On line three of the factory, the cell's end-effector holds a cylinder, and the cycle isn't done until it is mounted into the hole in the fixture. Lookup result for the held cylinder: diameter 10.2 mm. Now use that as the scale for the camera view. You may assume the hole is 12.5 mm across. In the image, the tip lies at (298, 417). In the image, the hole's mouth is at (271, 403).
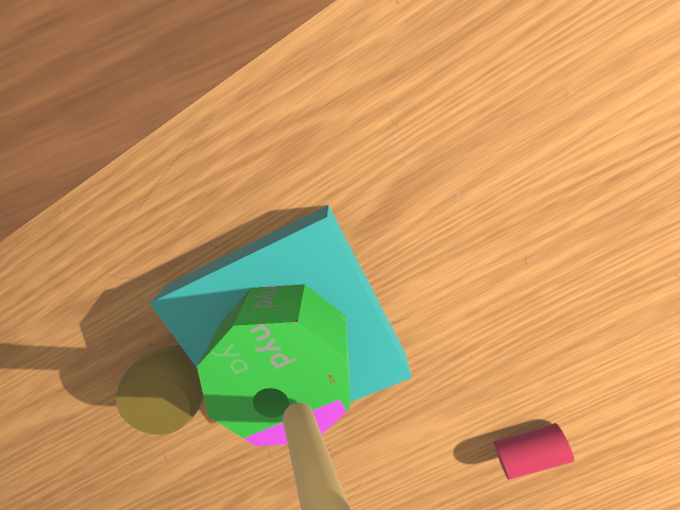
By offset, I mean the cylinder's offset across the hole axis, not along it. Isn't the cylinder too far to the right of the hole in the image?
Yes
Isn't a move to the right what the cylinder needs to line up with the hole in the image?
No
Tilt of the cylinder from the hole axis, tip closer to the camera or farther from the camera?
farther
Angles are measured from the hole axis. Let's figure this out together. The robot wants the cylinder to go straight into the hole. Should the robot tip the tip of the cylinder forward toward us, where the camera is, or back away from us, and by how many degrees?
Forward toward us, 20 degrees.
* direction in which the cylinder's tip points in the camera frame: [-0.22, -0.05, 0.97]
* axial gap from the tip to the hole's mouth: 5 mm
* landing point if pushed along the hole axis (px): (299, 407)
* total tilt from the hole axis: 22°
